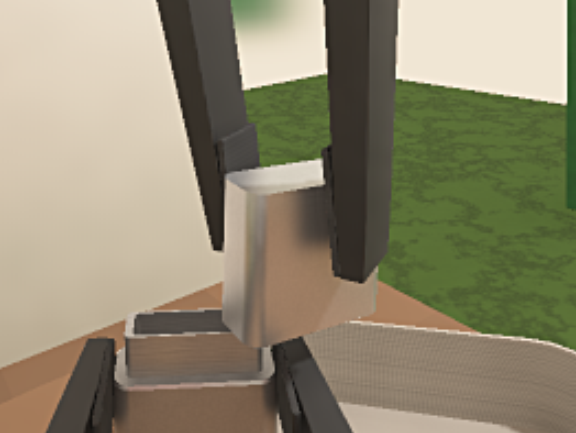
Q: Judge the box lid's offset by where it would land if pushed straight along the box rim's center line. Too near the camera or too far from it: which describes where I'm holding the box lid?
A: Too far from it.

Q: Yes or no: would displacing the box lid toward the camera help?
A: Yes

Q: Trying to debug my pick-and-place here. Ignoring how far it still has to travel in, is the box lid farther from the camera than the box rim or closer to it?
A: Farther

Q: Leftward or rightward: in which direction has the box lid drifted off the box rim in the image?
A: Rightward

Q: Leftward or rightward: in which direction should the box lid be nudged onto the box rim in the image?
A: Leftward

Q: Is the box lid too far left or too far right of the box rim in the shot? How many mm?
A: Right, 25.6 mm

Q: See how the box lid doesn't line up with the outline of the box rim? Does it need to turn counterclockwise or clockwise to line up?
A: clockwise

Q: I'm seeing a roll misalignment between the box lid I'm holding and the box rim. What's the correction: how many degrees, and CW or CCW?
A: 25° CW

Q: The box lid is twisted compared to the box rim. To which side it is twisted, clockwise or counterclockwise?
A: Counterclockwise

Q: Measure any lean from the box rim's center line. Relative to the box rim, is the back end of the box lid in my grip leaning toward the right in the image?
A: Yes

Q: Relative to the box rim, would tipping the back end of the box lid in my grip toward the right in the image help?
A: No

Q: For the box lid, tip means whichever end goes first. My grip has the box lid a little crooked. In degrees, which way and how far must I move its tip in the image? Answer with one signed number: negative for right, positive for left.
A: -3°

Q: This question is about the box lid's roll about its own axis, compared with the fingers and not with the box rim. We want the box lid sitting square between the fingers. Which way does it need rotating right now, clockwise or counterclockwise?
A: It needs rotating counterclockwise, by 27°.
